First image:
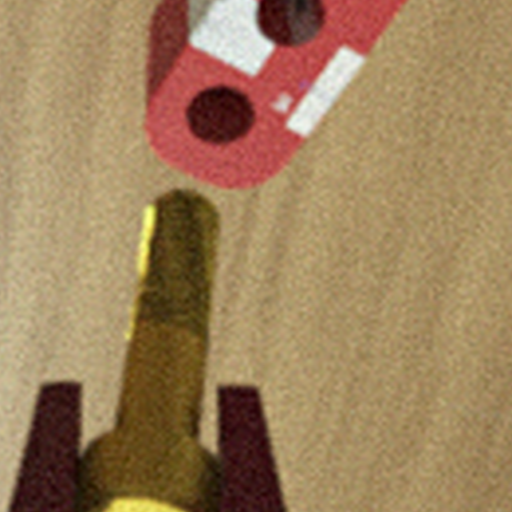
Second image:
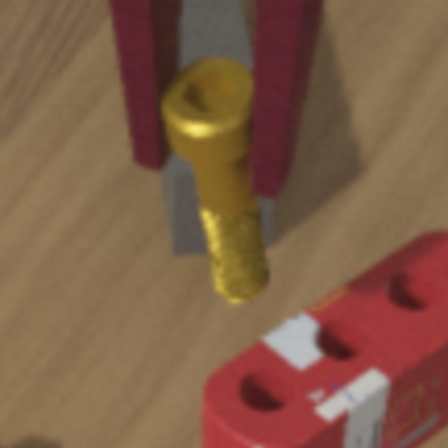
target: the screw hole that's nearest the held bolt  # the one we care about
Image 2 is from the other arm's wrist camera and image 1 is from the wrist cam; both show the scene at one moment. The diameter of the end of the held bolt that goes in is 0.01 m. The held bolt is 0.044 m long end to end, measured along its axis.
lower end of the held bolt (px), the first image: (184, 213)

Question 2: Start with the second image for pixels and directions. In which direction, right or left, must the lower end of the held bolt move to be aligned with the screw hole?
right
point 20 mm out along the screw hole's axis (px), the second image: (271, 310)
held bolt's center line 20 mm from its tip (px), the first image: (168, 340)
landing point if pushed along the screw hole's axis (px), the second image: (237, 380)
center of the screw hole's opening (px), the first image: (220, 115)
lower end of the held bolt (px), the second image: (242, 281)
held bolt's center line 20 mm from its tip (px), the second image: (228, 201)

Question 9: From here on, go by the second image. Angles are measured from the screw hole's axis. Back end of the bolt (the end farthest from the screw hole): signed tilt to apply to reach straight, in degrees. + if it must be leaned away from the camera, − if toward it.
8°
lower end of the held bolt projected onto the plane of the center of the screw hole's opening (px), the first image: (182, 112)

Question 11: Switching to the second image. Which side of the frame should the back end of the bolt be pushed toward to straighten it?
Right

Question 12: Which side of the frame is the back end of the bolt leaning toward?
Left
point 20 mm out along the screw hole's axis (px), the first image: (226, 196)
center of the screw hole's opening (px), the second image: (266, 390)
